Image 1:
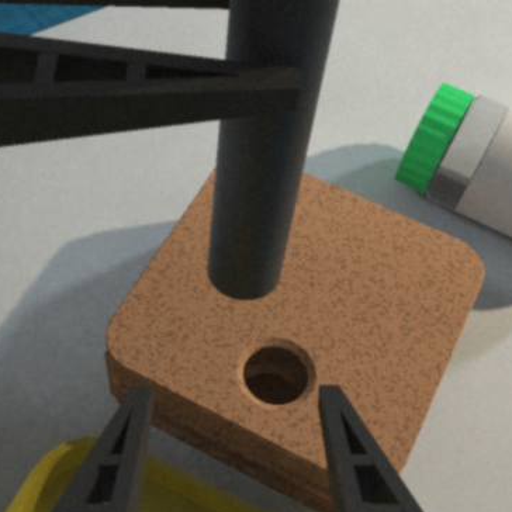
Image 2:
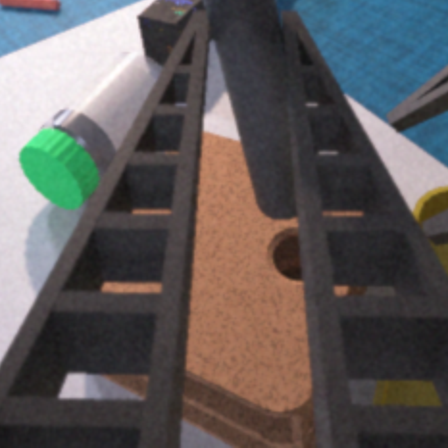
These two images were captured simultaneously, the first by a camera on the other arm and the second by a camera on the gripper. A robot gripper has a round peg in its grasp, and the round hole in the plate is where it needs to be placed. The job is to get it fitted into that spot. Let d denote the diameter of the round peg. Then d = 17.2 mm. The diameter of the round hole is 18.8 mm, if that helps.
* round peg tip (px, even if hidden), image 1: [242, 276]
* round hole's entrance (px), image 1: [276, 372]
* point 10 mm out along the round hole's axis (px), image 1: [281, 357]
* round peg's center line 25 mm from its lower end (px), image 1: [254, 200]
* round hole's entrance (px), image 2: [298, 254]
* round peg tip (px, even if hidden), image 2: [285, 200]
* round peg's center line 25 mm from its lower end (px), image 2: [271, 139]
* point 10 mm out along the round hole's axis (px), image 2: [297, 235]
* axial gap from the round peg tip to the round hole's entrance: 43.7 mm
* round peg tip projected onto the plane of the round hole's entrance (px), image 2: [291, 291]
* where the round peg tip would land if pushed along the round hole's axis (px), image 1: [228, 358]
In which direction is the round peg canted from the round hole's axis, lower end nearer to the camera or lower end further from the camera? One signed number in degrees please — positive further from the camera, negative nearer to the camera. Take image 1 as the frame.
-6
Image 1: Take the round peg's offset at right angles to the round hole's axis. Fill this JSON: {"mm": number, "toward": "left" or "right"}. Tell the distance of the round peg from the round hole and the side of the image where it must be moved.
{"mm": 14.0, "toward": "right"}
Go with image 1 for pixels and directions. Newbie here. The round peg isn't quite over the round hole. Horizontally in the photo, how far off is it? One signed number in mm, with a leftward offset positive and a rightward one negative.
+14.0 mm
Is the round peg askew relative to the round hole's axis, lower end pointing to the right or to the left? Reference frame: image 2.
right
